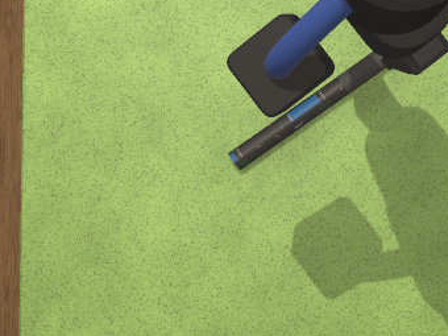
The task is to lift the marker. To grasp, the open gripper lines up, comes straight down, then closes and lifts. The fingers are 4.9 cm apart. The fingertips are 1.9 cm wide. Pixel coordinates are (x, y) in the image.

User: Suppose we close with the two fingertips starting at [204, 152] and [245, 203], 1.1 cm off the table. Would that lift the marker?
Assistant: No.
